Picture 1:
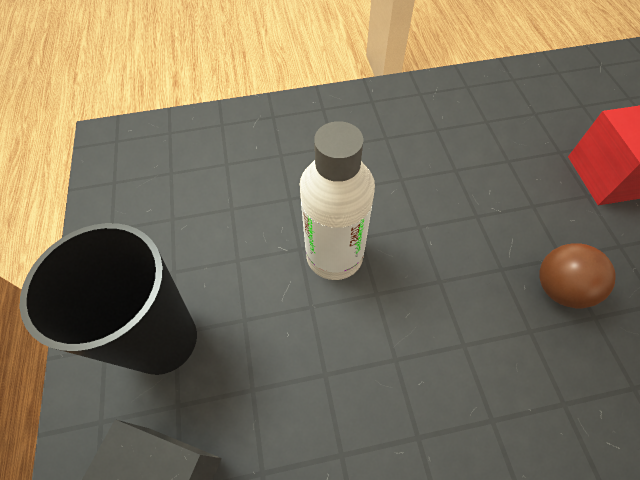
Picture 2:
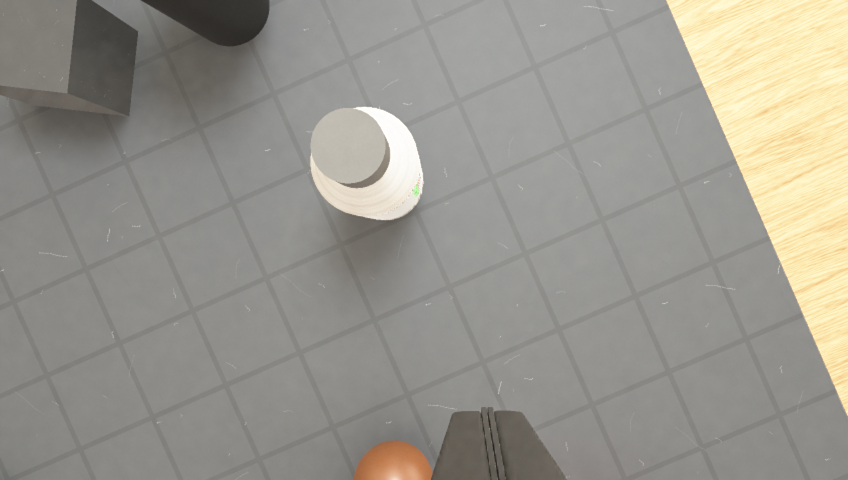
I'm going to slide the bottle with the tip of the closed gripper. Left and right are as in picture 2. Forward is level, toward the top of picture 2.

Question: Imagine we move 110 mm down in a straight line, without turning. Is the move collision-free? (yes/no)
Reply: yes
